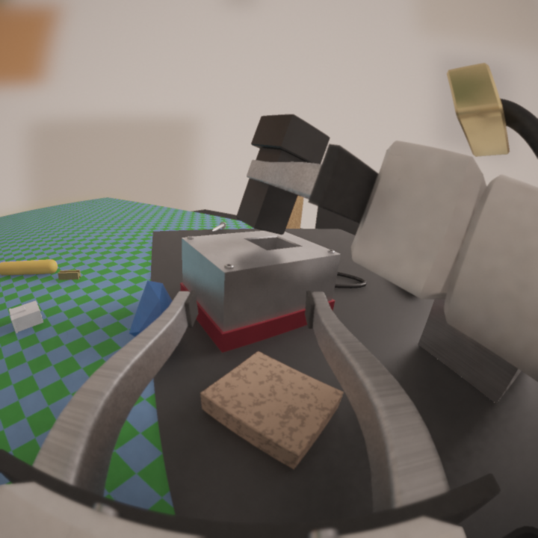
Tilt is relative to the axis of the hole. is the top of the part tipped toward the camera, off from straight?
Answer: no
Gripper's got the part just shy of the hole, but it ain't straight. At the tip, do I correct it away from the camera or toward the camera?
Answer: Away
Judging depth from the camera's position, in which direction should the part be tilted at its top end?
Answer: Toward the camera's position
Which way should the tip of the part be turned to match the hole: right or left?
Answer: Right
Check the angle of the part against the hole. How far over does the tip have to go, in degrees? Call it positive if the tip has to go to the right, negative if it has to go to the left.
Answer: +14.2°
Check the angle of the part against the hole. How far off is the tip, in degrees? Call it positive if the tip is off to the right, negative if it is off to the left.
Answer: -14.2°
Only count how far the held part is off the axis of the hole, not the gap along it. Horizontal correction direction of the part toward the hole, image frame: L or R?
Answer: R
